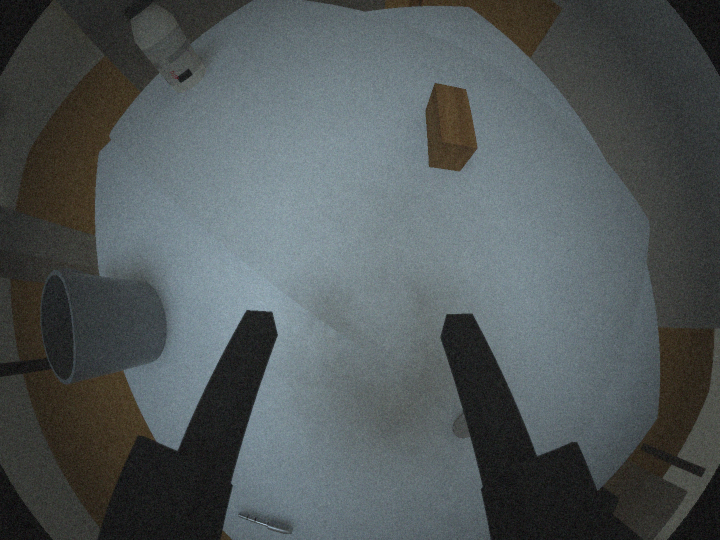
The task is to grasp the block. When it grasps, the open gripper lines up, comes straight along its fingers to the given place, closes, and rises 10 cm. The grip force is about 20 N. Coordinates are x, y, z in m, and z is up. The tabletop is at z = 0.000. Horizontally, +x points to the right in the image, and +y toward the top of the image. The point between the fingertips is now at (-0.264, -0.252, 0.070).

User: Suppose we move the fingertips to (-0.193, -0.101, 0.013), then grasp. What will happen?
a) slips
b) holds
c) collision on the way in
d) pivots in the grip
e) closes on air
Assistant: b
